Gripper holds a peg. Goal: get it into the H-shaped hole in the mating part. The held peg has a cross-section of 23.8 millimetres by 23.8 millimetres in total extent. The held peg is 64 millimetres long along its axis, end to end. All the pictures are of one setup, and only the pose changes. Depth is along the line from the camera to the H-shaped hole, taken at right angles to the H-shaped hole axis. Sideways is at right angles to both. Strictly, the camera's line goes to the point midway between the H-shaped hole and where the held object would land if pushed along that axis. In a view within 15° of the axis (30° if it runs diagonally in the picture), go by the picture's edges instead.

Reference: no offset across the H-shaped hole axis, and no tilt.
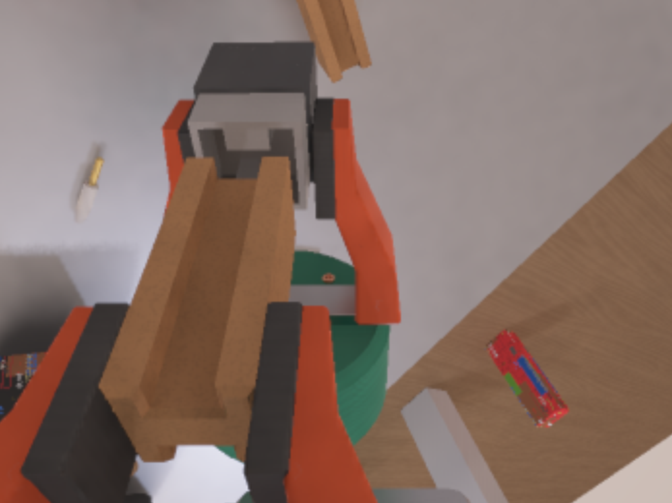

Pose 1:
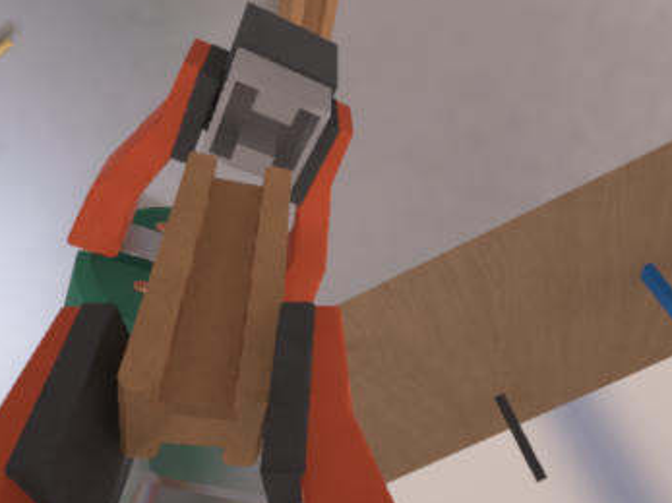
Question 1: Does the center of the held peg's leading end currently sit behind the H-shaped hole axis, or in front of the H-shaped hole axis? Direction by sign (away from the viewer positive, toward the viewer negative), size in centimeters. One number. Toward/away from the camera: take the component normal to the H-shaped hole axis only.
0.54

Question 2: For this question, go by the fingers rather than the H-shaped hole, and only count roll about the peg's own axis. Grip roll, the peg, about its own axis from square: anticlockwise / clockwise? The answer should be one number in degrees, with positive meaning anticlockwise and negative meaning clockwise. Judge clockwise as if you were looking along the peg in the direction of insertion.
-15

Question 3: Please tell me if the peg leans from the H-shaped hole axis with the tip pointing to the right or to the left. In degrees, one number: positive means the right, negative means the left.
-1

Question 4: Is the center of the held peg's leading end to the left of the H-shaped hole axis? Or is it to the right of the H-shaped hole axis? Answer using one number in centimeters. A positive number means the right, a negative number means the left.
-0.36
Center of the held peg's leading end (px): (236, 197)
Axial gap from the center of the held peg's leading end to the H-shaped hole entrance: 2.27 cm

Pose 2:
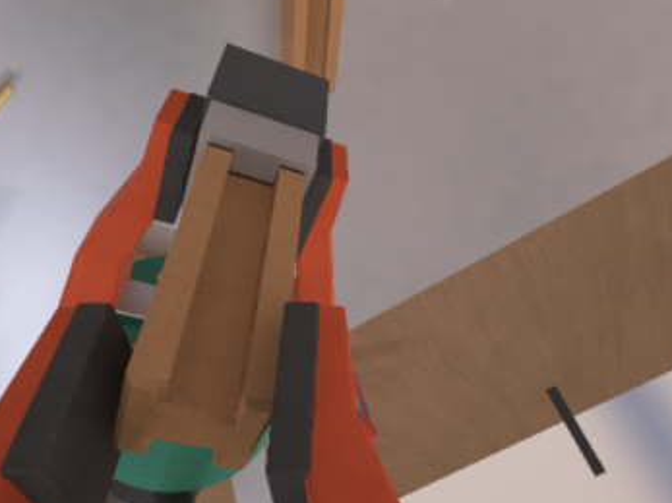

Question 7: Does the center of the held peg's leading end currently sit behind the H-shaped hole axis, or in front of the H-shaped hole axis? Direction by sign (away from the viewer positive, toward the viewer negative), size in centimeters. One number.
-0.01

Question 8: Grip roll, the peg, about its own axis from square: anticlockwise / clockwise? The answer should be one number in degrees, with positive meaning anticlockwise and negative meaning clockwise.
-22

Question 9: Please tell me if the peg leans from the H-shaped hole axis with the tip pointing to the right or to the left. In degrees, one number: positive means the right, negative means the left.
0

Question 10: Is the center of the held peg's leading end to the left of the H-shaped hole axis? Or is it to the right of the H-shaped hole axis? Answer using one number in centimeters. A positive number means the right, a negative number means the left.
0.00
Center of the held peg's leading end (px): (244, 194)
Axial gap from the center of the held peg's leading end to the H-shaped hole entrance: 0.02 cm

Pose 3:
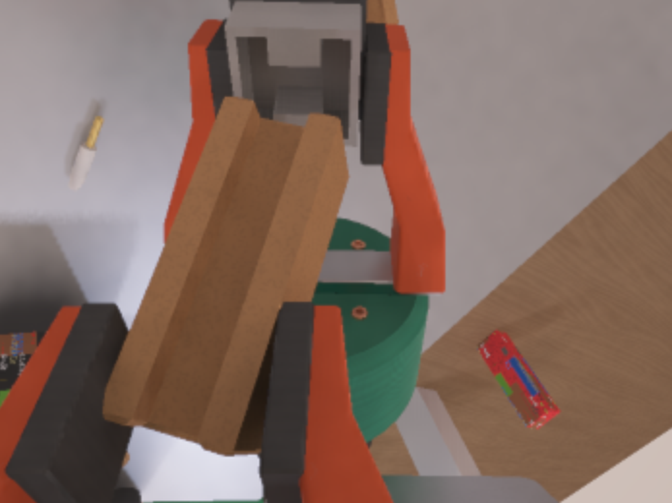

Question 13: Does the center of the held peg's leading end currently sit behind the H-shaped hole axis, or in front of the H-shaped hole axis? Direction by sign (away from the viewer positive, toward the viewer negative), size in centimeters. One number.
0.50

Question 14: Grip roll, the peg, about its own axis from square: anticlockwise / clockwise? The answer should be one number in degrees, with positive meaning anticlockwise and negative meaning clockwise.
4

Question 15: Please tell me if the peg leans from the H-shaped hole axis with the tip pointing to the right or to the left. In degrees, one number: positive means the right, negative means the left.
10

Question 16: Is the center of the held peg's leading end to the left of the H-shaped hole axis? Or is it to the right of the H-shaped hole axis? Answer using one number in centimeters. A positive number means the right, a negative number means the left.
0.09
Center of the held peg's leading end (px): (293, 135)
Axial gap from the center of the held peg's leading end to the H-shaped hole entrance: 1.00 cm

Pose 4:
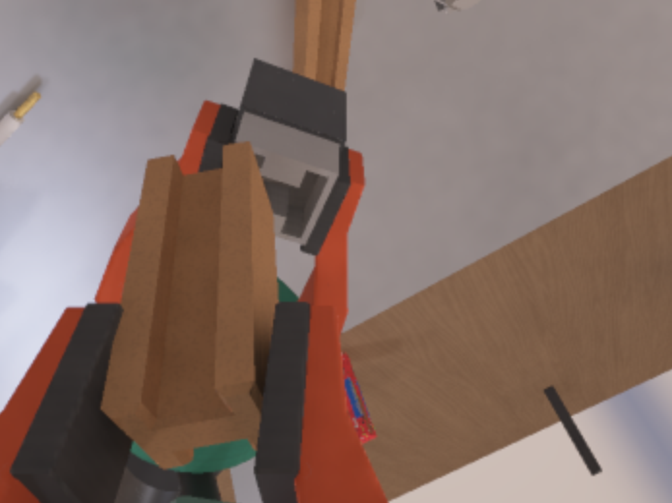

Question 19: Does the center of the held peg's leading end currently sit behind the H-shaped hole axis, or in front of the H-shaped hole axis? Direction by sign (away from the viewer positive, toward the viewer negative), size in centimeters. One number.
-0.87

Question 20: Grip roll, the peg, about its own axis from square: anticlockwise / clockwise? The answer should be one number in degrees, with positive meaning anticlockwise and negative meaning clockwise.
7

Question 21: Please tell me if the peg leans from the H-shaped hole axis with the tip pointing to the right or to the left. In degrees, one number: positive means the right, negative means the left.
-9

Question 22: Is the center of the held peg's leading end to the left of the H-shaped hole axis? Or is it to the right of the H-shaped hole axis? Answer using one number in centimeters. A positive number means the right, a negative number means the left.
-1.53
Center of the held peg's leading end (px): (214, 185)
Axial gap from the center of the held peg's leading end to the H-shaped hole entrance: 1.18 cm

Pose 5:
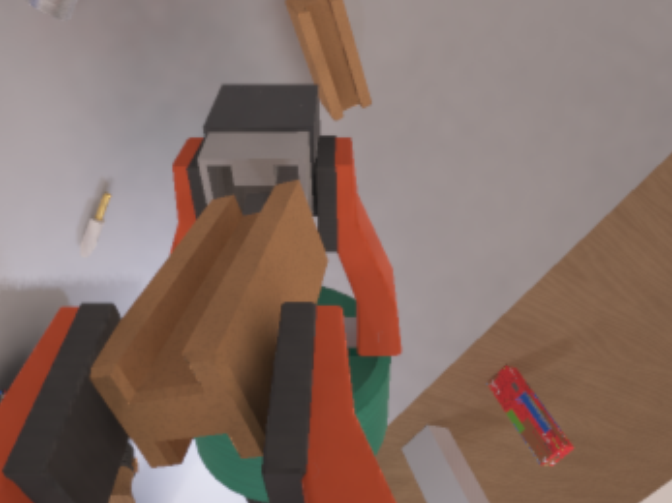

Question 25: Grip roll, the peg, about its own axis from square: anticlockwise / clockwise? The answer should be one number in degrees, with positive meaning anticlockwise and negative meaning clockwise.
16

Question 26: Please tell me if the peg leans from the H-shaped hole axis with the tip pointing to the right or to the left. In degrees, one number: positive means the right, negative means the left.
8

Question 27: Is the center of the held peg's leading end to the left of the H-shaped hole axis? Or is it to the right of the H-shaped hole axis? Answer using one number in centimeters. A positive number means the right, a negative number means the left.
0.52
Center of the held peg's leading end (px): (272, 228)
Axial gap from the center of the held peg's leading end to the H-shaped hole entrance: 1.13 cm

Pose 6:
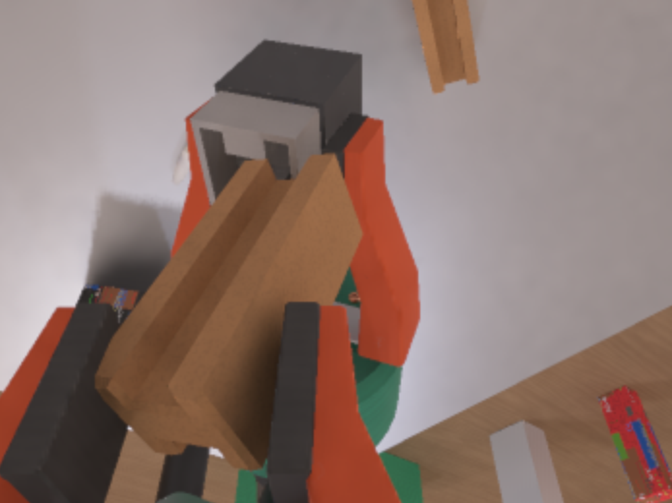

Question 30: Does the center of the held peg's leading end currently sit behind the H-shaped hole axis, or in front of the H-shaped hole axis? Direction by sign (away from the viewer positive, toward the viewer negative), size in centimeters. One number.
-0.94

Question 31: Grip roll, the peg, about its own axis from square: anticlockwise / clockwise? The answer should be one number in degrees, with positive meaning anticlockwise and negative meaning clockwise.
17

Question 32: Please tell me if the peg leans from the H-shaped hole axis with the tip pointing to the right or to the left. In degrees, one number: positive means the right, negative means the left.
-2

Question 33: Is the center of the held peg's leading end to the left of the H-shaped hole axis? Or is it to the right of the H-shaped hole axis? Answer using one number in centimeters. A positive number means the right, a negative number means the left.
1.43
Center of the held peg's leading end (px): (306, 194)
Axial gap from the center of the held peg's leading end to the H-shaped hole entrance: 0.24 cm
